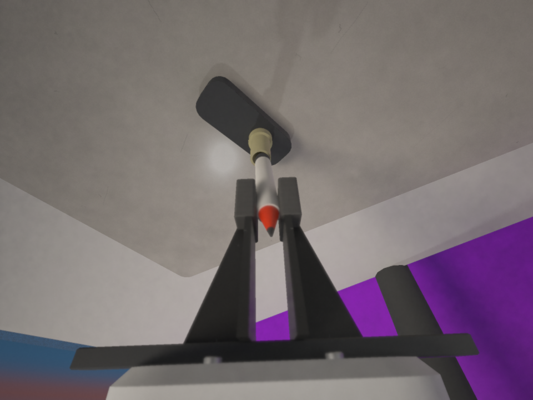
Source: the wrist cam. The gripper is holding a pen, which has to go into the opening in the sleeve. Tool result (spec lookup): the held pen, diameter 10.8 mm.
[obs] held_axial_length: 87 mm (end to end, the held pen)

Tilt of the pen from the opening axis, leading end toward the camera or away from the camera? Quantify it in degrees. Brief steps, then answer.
If it were straight, the pen would be seen about 33° from end-on
It's seen about 20° from end-on
Its back end leans 33 - 20 = 13° toward the camera, so its leading end points away from the camera
Answer: Away, 13°

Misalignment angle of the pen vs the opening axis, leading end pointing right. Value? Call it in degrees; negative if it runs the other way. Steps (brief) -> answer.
Leading end at [262, 159]
50 mm back along its center line: [266, 192]
If it were straight, that would be at [263, 209]
The difference has a component of 2.8 px right
At about 1.84 px/mm, that's 2.8 / 1.84 = 1.5 mm
Its back end leans asin(1.5 / 50) = 2° that way, so its leading end points left
Answer: -2

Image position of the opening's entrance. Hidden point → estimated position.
[260, 158]

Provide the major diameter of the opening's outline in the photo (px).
16 px

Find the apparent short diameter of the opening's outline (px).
14 px

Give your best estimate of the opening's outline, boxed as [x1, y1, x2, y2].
[252, 151, 268, 165]

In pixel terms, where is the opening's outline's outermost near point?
[260, 151]

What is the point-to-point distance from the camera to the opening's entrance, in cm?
16.8 cm

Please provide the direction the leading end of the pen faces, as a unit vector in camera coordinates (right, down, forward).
[-0.05, -0.49, 0.87]

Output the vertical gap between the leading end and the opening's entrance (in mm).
1.8 mm

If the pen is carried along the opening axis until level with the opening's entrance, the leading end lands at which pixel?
[262, 158]
